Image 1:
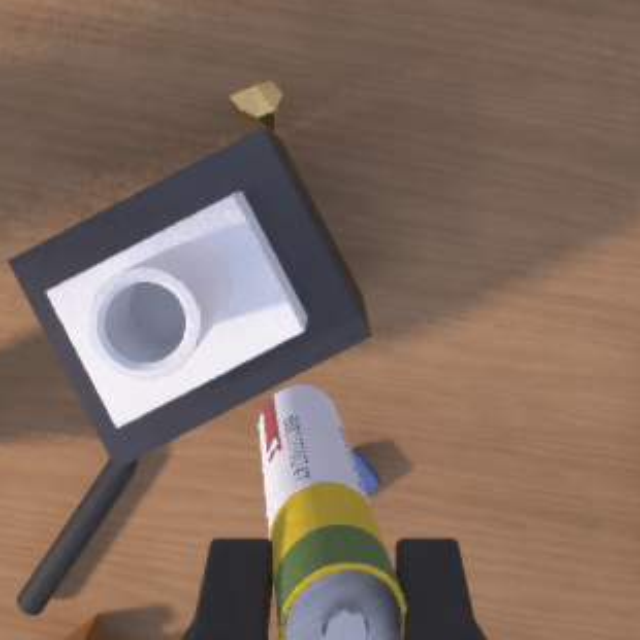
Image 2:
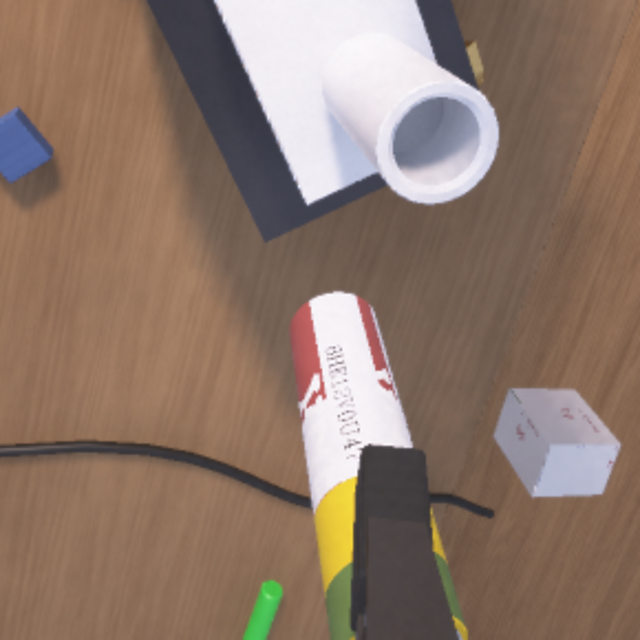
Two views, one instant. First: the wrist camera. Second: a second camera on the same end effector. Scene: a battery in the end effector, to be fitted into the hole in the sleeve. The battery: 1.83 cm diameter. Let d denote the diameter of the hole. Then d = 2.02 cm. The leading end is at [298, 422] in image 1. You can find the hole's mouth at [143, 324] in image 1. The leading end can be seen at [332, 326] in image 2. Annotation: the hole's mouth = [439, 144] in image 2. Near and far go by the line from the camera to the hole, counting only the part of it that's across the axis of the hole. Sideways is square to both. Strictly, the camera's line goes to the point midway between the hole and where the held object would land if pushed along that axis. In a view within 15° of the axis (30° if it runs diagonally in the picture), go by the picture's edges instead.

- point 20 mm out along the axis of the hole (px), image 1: [118, 345]
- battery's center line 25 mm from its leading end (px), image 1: [311, 478]
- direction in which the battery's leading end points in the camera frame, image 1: [-0.15, -0.07, 0.99]
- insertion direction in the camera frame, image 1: [0.00, 0.00, 1.00]
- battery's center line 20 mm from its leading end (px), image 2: [348, 399]
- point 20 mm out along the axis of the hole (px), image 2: [478, 179]
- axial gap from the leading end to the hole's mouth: 7.8 mm
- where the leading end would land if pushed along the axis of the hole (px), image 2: [324, 306]
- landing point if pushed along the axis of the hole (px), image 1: [300, 410]
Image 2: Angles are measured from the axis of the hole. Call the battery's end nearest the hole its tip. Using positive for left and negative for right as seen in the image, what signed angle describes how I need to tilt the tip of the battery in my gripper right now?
9°
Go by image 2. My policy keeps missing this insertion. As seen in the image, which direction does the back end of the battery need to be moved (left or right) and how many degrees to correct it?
Right, 9 degrees
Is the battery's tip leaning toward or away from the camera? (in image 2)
It's leaning toward the camera.
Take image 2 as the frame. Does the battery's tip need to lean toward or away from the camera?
It needs to lean away from the camera.
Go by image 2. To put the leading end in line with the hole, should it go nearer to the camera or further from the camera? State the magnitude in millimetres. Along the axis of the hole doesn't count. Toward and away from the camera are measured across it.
nearer, 17.0 mm
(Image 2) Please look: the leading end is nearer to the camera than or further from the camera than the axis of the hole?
further
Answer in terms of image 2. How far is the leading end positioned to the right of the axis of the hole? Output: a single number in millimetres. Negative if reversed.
-40.3
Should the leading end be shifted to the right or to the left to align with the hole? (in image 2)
right
